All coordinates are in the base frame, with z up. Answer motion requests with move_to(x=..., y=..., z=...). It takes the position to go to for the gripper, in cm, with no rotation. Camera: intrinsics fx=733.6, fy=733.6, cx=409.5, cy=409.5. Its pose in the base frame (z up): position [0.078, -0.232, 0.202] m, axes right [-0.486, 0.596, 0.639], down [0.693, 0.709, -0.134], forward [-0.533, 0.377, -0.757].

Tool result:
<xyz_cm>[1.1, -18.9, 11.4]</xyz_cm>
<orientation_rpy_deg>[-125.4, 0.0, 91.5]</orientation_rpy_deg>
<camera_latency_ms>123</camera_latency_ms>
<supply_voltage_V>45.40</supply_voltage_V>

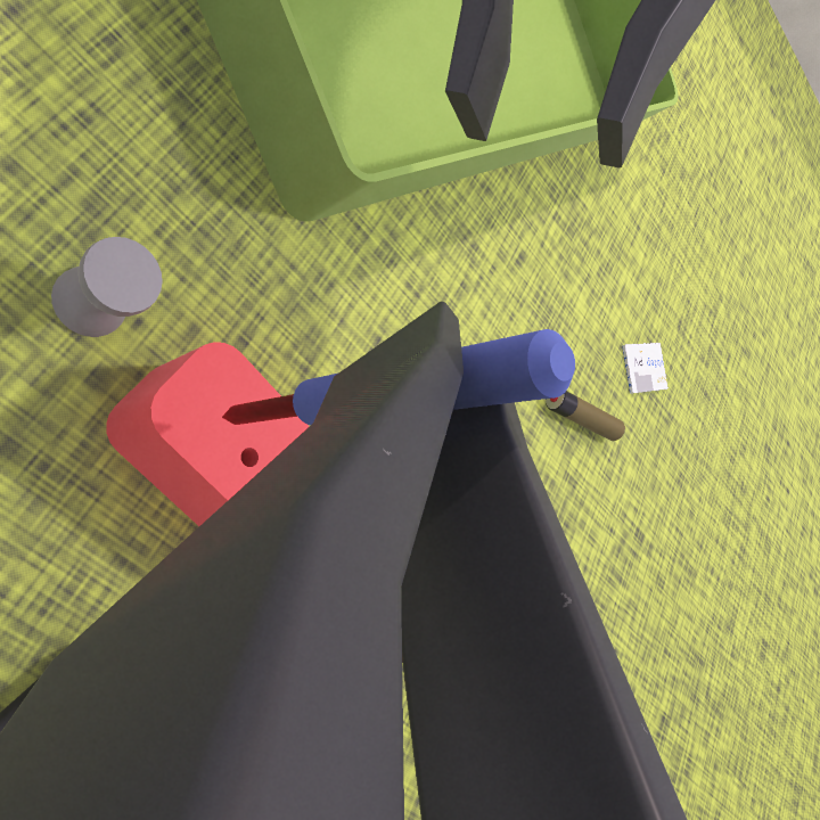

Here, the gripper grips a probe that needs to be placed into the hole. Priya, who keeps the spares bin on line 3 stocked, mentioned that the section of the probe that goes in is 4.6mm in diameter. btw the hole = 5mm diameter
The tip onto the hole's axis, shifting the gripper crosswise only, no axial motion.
move_to(x=0.9, y=-17.4, z=11.4)
